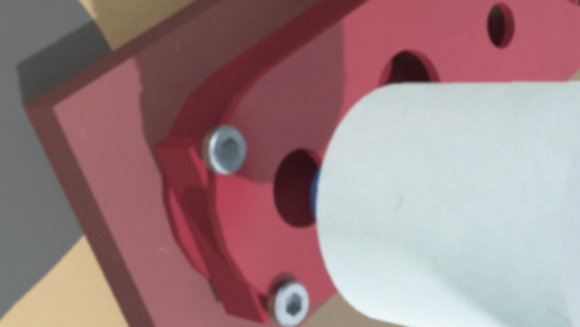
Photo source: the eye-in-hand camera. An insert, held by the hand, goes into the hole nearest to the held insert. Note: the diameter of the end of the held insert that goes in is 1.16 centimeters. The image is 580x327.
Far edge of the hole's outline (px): (330,191)
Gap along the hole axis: 11.8 mm
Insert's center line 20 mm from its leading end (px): (460,208)
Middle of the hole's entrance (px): (302,188)
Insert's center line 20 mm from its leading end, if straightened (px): (460,208)
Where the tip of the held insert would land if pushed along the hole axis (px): (279,188)
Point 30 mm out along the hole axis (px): (471,205)
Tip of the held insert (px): (338,195)
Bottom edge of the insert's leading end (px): (335,234)

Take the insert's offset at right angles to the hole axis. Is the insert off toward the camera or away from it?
toward

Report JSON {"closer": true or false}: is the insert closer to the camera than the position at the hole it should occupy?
{"closer": true}
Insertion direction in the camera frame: [-0.59, -0.02, 0.81]
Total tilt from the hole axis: 0°
